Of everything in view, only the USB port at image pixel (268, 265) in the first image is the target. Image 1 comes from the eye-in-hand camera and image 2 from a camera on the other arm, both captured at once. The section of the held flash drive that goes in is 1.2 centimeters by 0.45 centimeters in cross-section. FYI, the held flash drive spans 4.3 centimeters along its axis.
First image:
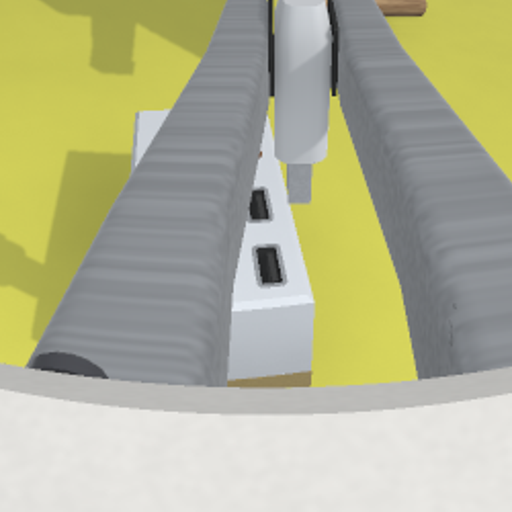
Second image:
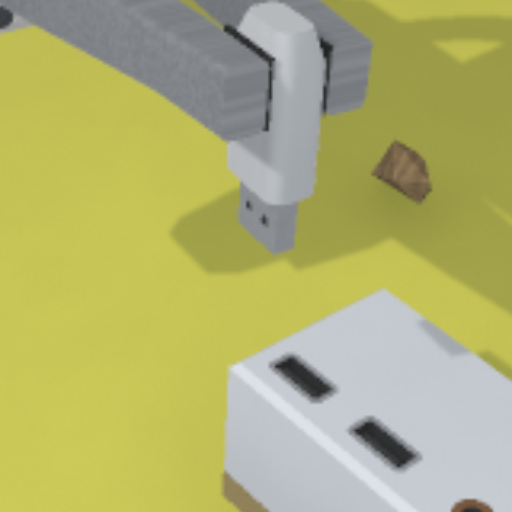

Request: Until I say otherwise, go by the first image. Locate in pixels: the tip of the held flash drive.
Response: (298, 185)
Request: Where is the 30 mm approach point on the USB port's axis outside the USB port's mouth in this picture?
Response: (266, 172)
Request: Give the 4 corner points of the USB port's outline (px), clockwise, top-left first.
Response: (255, 248), (275, 246), (282, 282), (262, 284)
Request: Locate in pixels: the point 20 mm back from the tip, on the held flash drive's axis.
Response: (300, 104)
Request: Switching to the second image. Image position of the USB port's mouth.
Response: (303, 377)
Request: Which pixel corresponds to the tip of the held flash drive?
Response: (265, 235)
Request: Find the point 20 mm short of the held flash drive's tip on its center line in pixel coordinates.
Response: (272, 140)
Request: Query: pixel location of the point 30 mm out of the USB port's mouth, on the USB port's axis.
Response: (316, 254)
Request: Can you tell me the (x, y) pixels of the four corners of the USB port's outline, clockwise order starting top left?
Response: (273, 365), (291, 356), (333, 389), (315, 400)
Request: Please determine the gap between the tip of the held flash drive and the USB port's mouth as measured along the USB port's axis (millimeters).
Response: 32
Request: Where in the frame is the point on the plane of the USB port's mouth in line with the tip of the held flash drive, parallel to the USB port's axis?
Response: (256, 367)
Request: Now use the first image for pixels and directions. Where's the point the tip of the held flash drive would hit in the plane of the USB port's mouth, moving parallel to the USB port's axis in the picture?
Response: (296, 285)
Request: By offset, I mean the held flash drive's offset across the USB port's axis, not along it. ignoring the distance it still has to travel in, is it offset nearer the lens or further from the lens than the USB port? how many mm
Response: nearer the lens, 7 mm
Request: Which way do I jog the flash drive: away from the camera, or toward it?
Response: away
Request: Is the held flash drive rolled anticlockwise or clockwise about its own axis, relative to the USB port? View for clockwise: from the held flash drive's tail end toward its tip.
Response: Clockwise
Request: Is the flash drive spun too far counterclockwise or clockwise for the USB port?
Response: Clockwise
